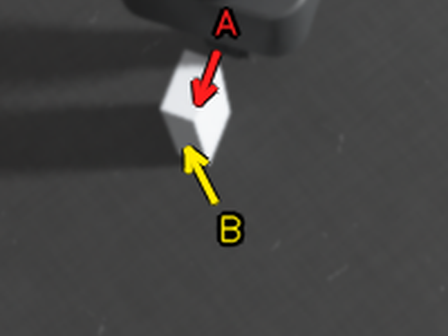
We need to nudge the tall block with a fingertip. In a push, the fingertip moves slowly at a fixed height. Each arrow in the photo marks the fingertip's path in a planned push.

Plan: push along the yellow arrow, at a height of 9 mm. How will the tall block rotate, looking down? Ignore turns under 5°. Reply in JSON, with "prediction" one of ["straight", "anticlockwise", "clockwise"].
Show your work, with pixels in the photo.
The push goes from (214, 201) to (188, 150).
In the photo, it goes mostly up.
The center of mass is at (197, 110). Projected to the push's height, it's at (202, 128).
The push's line passes left of the center of mass.
Pushing up, left of the center of mass, turns it clockwise.
Answer: {"prediction": "clockwise"}
